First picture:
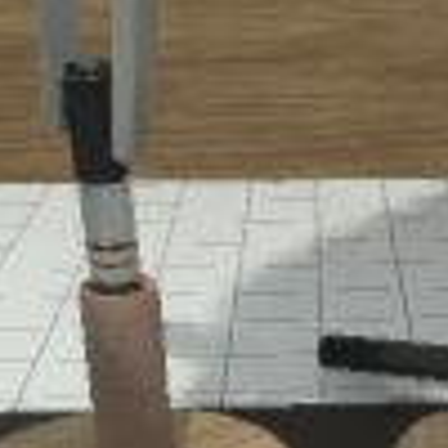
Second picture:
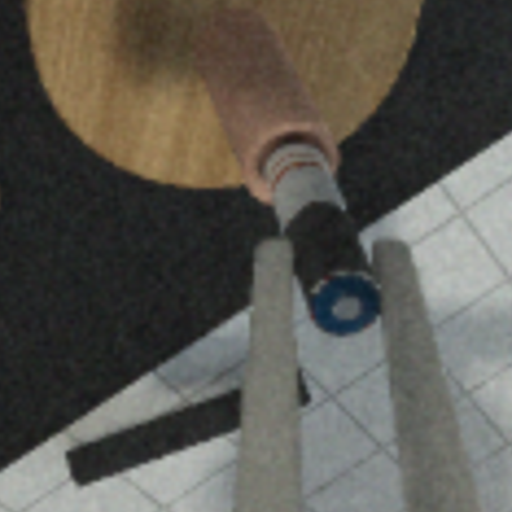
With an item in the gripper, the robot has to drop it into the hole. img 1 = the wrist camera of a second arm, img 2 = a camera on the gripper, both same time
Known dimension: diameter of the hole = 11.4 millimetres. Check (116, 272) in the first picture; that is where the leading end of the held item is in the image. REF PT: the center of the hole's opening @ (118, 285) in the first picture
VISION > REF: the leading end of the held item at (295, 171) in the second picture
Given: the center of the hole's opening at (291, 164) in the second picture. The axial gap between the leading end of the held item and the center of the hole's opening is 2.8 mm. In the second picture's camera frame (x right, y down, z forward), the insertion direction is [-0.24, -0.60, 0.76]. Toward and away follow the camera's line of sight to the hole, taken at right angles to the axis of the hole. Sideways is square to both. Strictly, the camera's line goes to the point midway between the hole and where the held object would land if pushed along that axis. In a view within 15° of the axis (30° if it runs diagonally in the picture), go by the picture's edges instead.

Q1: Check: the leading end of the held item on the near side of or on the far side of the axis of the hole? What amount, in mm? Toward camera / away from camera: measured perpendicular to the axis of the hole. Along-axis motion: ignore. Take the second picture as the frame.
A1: Near side, 0.3 mm

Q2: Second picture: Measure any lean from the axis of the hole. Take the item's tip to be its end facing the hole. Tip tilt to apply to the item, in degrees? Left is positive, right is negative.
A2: +2°

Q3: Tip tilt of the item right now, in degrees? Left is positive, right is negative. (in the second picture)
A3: -2°

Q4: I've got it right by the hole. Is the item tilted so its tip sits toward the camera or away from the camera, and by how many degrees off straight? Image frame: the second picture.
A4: Tip away from the camera, 10°
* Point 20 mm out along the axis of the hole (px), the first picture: (108, 191)
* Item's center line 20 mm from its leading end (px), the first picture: (103, 184)
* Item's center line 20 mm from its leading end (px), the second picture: (316, 226)
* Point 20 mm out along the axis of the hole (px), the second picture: (324, 232)
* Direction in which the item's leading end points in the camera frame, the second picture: [-0.15, -0.49, 0.86]
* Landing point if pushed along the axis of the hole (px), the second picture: (291, 163)
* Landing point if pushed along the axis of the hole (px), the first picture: (117, 285)
